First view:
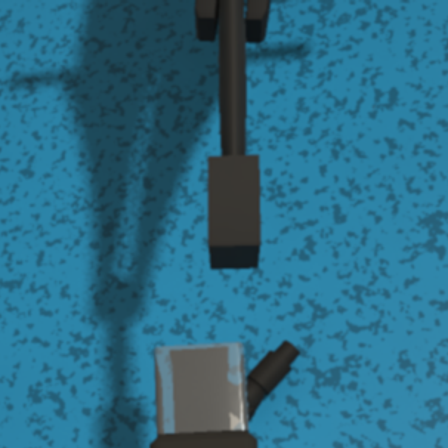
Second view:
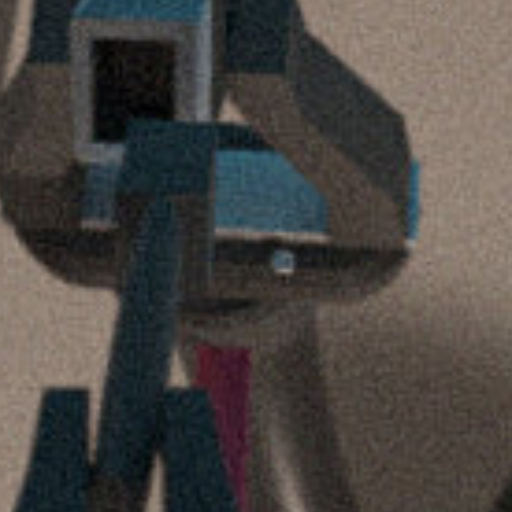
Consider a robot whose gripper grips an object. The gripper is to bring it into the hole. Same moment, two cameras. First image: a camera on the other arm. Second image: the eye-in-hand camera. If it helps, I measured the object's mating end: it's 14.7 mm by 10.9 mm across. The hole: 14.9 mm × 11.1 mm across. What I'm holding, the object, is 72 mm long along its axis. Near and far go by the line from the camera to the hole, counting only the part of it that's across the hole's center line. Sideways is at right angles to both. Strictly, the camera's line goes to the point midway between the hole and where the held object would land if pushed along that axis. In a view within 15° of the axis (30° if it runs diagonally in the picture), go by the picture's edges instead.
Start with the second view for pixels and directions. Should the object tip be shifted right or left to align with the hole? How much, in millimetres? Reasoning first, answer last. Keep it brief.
Leading end at (173, 170), hole at (133, 92)
Gap along the axis ≈ 22.0 mm
Pushed straight in, it lands at (193, 112)
Its miss has a component of 63.3 px right
Scale that way ≈ 7.17 px/mm
Offset = 63.3 / 7.17 = 8.8 mm
So: Left, 8.8 mm

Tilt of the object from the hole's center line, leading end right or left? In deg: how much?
Left, 4°

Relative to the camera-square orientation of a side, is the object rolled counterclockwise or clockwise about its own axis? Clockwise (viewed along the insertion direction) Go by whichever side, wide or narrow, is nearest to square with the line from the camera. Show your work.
Across its leading end, its midline runs from (133, 169) to (214, 172)
Square to the camera, that would run from (133, 164) to (214, 177)
So it's rolled about 8° counterclockwise
So: Counterclockwise

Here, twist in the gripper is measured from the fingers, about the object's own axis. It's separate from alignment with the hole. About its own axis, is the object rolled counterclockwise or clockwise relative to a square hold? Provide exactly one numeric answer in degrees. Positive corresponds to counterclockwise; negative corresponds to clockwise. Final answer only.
1

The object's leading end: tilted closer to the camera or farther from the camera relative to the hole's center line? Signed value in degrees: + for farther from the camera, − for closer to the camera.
-4

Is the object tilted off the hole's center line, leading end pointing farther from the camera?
No

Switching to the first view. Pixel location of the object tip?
(234, 257)

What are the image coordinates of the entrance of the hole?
(200, 360)

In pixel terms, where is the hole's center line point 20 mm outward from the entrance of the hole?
(195, 273)

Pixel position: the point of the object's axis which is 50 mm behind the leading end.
(232, 48)

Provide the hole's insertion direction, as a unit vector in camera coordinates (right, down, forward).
[0.03, 0.96, -0.27]

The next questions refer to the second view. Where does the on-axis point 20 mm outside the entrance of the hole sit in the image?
(110, 144)

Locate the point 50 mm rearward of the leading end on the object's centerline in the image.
(135, 394)

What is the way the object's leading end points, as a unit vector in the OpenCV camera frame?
[0.09, -0.53, 0.84]

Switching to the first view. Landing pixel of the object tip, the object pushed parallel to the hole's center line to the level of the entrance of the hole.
(240, 354)

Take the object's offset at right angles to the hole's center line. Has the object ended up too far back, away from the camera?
No

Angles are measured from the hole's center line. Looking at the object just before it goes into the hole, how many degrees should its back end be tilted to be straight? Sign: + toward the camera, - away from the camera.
-5°

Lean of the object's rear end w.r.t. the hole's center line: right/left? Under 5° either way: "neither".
neither
